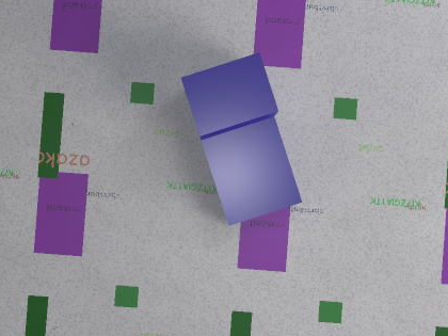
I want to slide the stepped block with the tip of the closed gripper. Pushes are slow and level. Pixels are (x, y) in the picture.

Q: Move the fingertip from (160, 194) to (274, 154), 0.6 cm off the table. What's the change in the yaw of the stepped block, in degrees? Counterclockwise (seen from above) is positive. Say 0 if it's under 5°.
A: 51
